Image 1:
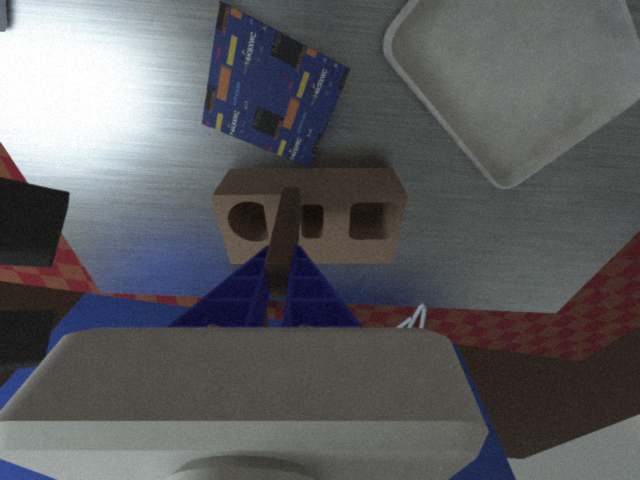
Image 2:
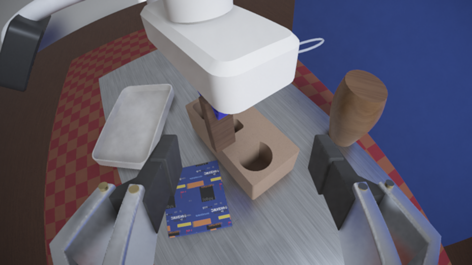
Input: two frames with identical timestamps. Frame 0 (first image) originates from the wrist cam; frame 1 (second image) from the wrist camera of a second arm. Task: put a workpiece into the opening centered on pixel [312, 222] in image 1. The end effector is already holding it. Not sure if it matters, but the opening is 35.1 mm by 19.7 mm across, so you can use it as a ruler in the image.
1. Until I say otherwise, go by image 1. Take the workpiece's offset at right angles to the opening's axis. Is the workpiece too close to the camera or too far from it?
Too close
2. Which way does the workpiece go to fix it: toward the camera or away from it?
Away from the camera, 18.4 mm.
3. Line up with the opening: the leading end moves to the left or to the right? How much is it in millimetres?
18.1 mm right
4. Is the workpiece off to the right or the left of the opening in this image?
The left
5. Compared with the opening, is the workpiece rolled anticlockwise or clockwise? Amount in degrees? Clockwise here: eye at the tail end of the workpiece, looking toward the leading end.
0°
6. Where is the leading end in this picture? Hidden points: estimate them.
(292, 203)
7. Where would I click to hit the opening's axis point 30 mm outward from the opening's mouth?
(311, 244)
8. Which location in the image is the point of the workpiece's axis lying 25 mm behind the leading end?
(289, 220)
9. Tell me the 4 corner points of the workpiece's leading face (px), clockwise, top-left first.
(283, 187), (298, 187), (300, 217), (285, 217)
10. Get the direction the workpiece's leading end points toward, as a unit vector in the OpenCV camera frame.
[0.00, -0.62, 0.78]
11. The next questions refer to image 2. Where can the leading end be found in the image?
(223, 143)
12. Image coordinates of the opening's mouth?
(229, 128)
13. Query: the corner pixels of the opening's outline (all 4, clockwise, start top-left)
(214, 131), (236, 117), (245, 126), (223, 140)
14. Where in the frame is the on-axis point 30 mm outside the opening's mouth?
(227, 113)
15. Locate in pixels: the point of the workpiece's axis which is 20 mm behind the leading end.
(221, 134)
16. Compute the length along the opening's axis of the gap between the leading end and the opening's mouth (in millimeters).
2.4
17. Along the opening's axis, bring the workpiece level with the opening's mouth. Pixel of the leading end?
(223, 145)
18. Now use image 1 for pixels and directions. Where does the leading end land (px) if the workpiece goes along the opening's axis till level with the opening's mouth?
(292, 201)
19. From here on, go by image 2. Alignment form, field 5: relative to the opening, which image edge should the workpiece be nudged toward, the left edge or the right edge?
Right edge
